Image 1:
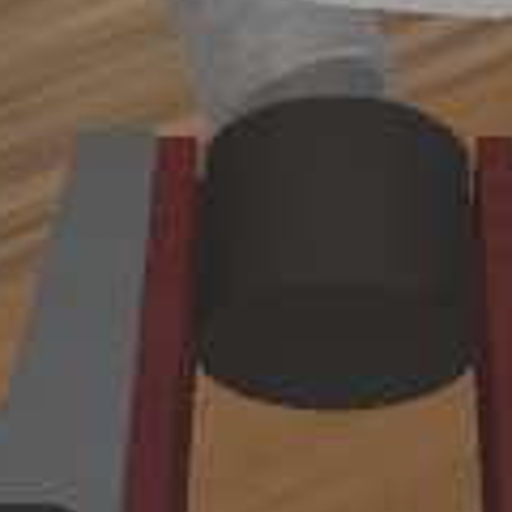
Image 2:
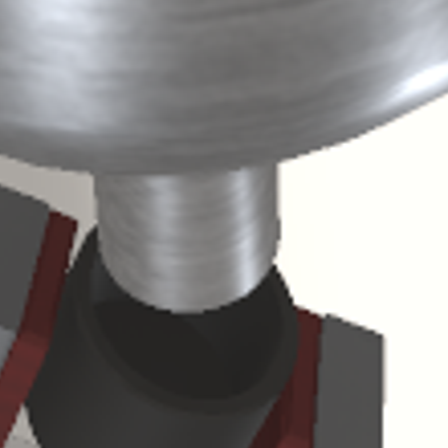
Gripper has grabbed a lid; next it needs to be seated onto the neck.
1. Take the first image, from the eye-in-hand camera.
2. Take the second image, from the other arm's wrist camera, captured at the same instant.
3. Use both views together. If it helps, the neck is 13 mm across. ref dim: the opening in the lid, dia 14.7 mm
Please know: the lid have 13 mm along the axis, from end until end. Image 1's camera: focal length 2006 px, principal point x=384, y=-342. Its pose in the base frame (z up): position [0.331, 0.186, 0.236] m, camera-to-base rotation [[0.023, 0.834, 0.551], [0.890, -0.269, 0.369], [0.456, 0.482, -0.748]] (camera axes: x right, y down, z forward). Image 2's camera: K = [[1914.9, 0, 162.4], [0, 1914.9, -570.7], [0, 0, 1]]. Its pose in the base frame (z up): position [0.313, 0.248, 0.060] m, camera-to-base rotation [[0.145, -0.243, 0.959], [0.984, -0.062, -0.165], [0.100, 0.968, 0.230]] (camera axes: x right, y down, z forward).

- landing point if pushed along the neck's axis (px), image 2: x=184, y=254
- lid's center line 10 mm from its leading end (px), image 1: x=335, y=310
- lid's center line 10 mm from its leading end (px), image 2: x=144, y=383
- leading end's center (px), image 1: x=336, y=165
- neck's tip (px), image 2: x=189, y=233
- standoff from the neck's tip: 5.3 mm
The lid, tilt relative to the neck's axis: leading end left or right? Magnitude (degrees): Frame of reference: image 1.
right, 20 degrees
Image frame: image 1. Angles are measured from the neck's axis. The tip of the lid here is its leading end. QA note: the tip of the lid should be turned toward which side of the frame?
Left
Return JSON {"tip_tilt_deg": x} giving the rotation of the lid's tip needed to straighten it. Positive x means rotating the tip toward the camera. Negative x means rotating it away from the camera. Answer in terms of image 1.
{"tip_tilt_deg": 7}
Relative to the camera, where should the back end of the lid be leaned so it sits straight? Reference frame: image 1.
Away from the camera
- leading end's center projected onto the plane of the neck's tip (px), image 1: x=309, y=96
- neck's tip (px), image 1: x=309, y=109
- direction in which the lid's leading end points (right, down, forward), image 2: [0.32, -0.82, -0.48]
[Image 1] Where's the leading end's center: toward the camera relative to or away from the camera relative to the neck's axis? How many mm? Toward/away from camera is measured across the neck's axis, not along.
toward, 1.8 mm
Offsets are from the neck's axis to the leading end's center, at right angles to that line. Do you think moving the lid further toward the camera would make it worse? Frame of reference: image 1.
Yes
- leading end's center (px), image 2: x=187, y=302
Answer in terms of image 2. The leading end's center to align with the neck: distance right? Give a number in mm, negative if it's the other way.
0.4
